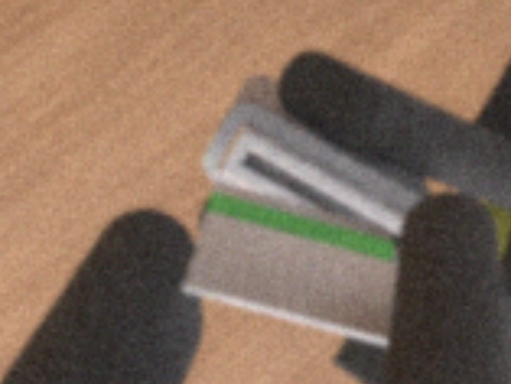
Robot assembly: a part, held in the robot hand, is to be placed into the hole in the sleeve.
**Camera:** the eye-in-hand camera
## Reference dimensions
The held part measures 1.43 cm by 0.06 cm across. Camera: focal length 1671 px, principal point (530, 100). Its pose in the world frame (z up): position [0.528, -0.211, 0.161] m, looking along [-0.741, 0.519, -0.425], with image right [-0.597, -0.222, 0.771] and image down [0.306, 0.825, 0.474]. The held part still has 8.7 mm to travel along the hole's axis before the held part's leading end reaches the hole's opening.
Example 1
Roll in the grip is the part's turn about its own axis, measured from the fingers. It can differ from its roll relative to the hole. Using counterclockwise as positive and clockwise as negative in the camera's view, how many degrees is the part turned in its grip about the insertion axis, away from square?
-21°
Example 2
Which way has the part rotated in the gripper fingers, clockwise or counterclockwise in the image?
Clockwise
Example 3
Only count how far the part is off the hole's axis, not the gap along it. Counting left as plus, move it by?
-1.6 mm
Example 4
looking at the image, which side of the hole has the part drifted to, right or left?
left
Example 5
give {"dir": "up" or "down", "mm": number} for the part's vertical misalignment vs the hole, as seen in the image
{"dir": "up", "mm": 0.8}
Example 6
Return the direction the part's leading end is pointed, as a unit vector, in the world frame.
[-0.70, 0.40, -0.59]
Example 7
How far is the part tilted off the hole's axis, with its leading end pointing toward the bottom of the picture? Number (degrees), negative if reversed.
-4
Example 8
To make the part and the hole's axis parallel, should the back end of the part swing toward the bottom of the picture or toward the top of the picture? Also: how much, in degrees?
4 degrees up
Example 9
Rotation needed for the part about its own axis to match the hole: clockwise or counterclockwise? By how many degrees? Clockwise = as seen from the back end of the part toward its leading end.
14 degrees clockwise
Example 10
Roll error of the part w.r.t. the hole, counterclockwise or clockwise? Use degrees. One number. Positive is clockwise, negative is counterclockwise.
-14
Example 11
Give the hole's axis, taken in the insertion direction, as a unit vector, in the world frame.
[-0.69, 0.46, -0.56]
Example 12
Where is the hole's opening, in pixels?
(323, 201)
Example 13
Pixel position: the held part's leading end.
(302, 208)
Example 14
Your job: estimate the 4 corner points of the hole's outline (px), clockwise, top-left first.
(249, 149), (404, 237), (396, 251), (240, 164)
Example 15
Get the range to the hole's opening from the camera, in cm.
14.2 cm
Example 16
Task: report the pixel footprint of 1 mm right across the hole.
12.0
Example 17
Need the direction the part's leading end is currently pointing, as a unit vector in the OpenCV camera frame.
[-0.12, -0.16, 0.98]
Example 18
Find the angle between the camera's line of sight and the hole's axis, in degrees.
9
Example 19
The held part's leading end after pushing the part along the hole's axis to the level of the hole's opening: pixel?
(304, 192)
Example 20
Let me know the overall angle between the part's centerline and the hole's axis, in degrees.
4
